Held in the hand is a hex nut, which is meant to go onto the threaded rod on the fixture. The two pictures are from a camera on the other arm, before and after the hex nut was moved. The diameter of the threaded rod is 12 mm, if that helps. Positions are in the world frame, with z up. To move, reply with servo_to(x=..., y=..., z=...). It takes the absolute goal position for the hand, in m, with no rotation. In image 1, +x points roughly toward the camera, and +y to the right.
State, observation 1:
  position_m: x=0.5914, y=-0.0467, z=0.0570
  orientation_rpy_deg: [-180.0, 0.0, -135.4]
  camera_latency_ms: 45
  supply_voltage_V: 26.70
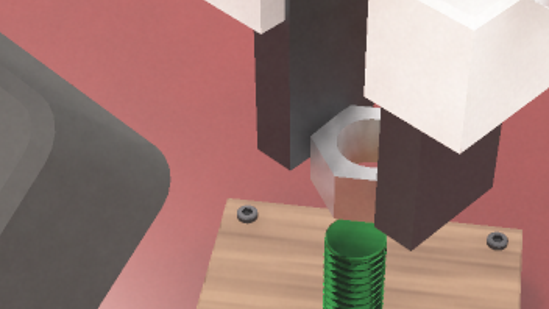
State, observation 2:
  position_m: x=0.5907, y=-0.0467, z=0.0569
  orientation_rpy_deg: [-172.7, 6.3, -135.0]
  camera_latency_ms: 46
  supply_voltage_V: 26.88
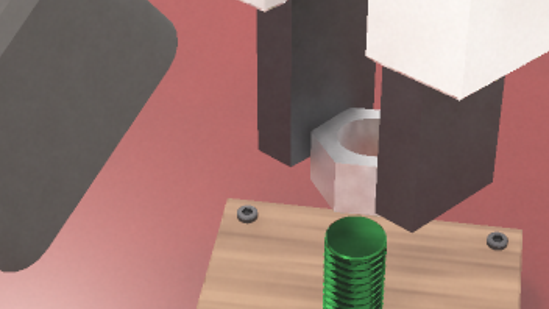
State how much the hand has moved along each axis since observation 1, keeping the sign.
x=-0.0007, y=0.0000, z=-0.0001

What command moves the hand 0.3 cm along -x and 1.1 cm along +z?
servo_to(x=0.5877, y=-0.0467, z=0.0679)
